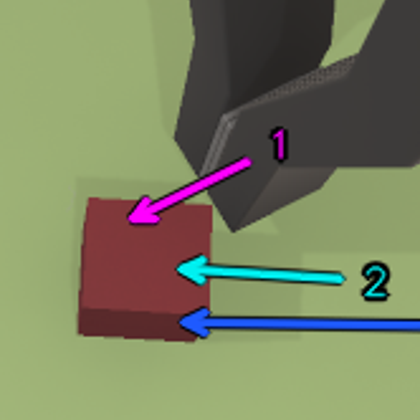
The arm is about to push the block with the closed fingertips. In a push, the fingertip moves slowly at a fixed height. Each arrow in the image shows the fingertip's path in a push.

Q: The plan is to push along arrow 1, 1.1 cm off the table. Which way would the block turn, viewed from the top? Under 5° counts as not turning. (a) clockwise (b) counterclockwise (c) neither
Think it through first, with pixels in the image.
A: The push goes from (246, 162) to (133, 218).
In the image, it goes mostly left.
The center of mass is at (142, 271). Projected to the push's height, it's at (144, 266).
The push's line passes above the center of mass.
Pushing left, above the center of mass, turns it counterclockwise.
Answer: b
